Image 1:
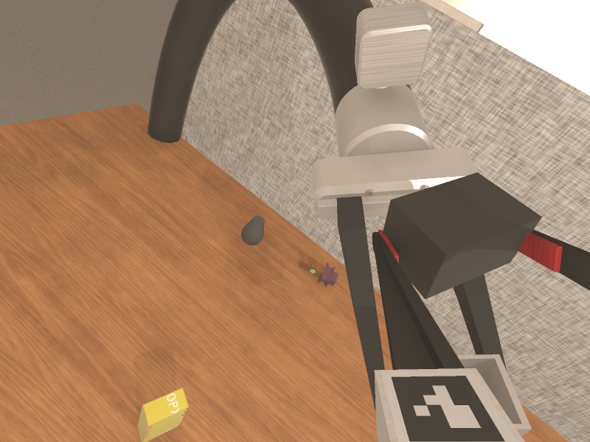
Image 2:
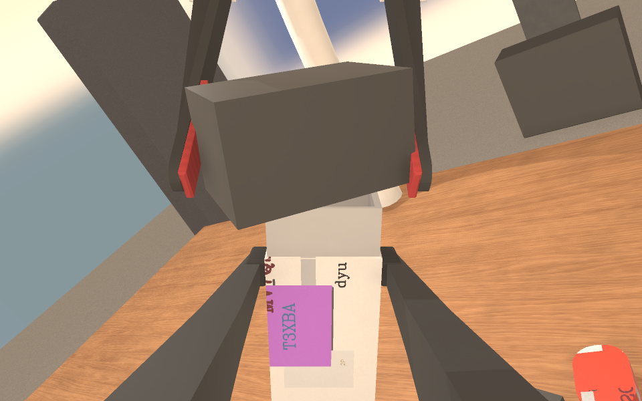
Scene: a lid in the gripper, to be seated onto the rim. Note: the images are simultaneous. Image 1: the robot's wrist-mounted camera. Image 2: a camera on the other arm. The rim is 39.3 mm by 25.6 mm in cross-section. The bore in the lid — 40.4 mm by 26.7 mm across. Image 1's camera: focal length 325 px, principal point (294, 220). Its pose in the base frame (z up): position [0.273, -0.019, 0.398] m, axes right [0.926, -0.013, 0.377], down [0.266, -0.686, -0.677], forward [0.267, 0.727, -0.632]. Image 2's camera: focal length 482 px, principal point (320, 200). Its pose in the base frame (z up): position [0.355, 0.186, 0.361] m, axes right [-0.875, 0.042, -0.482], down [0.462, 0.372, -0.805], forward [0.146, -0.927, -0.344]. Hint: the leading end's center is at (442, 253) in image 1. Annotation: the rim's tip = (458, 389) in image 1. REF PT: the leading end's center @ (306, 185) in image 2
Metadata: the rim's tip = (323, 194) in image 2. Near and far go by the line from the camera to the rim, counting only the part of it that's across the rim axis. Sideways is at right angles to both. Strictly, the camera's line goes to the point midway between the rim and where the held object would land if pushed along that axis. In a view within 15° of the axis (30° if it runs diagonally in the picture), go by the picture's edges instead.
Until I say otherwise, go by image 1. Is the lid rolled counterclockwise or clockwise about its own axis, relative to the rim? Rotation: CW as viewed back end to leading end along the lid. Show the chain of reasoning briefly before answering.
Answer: Across its leading end, its midline runs from (419, 230) to (469, 280)
Matched to the rim, that would run from (432, 228) to (454, 283)
So it's rolled about 25° counterclockwise
=> counterclockwise
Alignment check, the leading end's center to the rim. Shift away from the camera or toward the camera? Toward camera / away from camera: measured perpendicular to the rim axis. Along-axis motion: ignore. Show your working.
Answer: Image 1: leading end at (442, 253), rim at (458, 389)
Image 2: leading end at (306, 185), rim at (323, 194)
Let g be the gap along the axis, d the offset away from image 1's camera, and s the offset to the right in image 1
s ≈ -22.7 mm
In image 1 it looks 43.2 mm out along the axis: 0.43 g + 0.89 d + 0.16 s = 43.2
In image 2 it looks 2.1 mm out along the axis: 0.93 g - 0.3 d + 0.2 s = 2.1
Solving: g = 20.9 mm, d = 42.5 mm
=> toward
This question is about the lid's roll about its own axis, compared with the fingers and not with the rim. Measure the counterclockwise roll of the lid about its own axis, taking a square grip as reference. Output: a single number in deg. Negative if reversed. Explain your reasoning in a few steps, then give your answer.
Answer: Across its leading end, its midline runs from (419, 230) to (469, 280)
Square in the fingers, that would run from (432, 228) to (454, 283)
So it's rolled about 25° counterclockwise
=> +25
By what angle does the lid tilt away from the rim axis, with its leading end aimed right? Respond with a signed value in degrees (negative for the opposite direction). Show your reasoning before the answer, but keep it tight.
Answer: Leading end at (442, 253)
20 mm back along its center line: (458, 220)
If it were straight, that would be at (452, 220)
The difference has a component of 5.0 px right
At about 2.81 px/mm, that's 5.0 / 2.81 = 1.8 mm
Its back end leans asin(1.8 / 20) = 5° that way, so its leading end points left
=> -5
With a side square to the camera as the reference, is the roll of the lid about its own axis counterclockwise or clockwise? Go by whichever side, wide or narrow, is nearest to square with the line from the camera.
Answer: clockwise
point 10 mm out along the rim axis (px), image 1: (464, 379)
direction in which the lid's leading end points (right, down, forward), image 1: [0.01, 0.72, 0.69]
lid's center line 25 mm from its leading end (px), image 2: (293, 84)
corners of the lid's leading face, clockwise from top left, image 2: (205, 190), (354, 154), (416, 181), (237, 230)
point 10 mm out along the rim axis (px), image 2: (323, 167)
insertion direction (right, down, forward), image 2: [0.00, 0.93, 0.37]
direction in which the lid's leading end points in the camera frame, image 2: [0.10, 0.92, 0.37]
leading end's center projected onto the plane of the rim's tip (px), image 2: (307, 259)
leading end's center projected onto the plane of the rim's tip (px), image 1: (434, 282)
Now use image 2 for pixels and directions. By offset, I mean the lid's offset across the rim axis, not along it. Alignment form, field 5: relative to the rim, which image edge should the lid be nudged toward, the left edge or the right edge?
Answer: Right edge
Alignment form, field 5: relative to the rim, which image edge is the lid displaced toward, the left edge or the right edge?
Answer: Left edge
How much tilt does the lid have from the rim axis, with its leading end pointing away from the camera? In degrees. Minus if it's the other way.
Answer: 0
